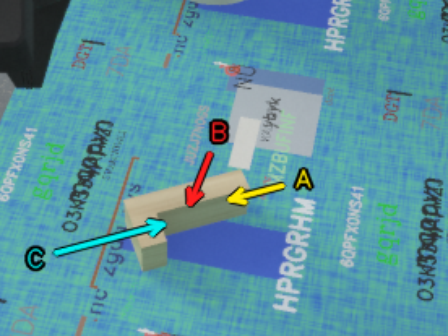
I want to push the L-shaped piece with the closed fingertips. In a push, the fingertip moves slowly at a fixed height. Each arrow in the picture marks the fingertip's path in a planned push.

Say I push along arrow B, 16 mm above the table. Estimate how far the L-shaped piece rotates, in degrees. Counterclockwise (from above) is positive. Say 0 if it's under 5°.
-18
